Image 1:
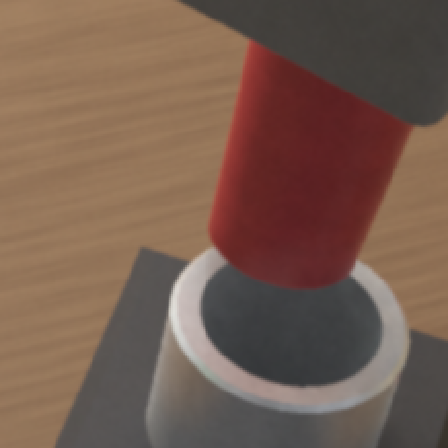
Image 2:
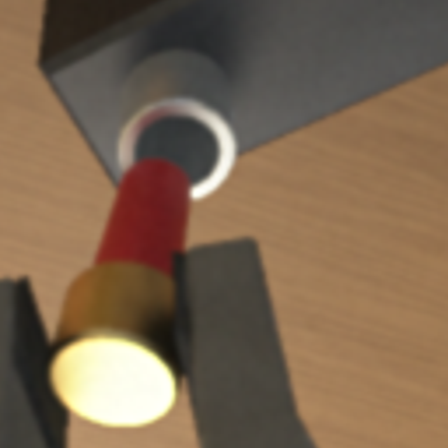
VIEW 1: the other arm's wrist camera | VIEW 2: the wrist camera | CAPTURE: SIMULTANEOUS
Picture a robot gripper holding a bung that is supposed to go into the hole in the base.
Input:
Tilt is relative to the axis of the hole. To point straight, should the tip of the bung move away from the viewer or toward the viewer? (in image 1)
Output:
away

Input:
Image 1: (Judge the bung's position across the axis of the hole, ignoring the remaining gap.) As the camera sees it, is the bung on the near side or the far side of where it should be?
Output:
the far side

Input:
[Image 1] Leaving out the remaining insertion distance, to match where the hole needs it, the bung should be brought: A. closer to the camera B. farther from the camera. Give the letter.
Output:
A

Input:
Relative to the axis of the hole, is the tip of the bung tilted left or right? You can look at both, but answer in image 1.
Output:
Left

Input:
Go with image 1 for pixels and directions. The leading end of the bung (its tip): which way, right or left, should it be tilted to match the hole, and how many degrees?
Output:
Right, 2°
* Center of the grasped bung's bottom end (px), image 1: (282, 240)
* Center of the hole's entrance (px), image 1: (291, 317)
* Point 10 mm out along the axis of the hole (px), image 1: (318, 220)
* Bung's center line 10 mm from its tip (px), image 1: (317, 130)
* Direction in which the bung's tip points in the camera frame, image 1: [-0.15, 0.72, 0.67]
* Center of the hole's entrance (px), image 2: (177, 154)
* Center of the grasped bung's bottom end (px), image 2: (156, 189)
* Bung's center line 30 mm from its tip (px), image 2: (123, 333)
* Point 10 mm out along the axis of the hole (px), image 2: (177, 197)
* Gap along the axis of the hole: 2.6 mm
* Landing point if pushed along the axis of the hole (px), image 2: (156, 178)
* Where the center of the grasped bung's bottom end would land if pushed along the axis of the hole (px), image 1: (276, 265)

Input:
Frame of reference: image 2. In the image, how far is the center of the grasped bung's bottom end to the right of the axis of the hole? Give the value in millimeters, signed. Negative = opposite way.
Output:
-3.2

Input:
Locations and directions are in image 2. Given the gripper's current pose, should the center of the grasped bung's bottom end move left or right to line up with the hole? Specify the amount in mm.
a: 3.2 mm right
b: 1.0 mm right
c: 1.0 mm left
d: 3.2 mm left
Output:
a
